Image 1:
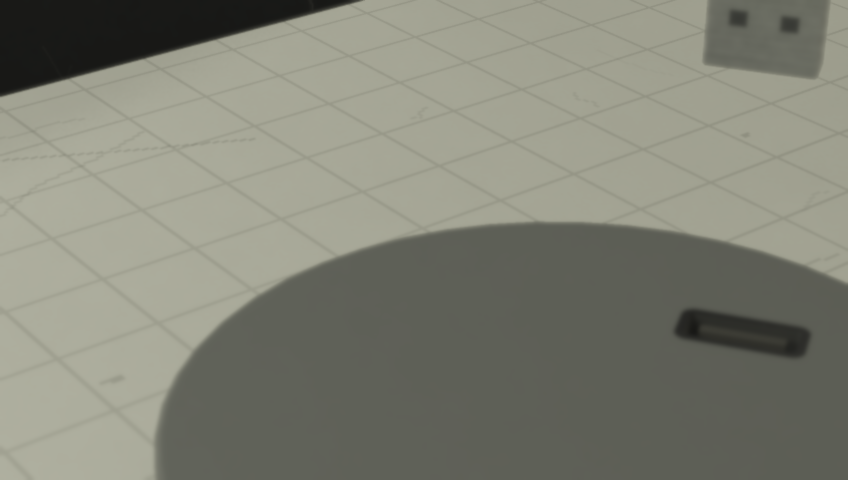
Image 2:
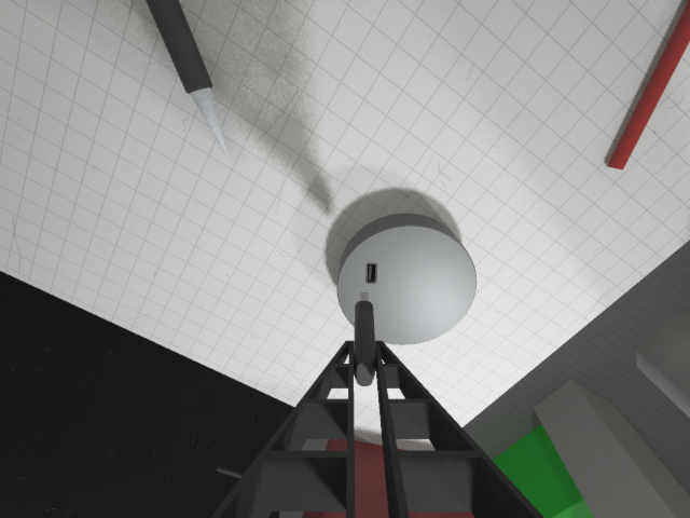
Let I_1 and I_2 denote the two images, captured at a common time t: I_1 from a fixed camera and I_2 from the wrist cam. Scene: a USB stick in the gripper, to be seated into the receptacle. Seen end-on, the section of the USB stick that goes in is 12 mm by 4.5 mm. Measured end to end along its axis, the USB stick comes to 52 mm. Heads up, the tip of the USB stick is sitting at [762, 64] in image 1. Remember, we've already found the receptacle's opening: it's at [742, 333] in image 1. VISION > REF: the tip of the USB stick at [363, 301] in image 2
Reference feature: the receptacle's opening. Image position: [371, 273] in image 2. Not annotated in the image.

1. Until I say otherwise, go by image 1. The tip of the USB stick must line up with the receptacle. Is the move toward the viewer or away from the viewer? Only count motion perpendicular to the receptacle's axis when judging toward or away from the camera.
Toward

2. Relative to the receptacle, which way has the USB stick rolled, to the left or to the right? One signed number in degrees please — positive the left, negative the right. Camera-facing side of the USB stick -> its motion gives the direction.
0

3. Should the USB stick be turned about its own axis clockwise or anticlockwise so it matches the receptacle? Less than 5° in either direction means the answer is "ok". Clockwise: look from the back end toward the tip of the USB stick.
ok

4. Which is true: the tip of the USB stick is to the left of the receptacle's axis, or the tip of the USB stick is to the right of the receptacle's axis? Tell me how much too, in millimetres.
Left, 1 mm
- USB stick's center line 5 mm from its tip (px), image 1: [767, 20]
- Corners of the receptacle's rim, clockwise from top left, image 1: [690, 312], [802, 331], [795, 354], [681, 334]
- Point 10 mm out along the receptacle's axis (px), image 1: [750, 253]
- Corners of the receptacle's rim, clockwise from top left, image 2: [367, 264], [375, 264], [375, 282], [367, 282]
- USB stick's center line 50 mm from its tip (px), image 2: [364, 370]
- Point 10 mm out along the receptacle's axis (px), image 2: [372, 281]
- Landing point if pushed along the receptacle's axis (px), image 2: [363, 275]
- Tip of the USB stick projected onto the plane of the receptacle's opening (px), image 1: [737, 308]
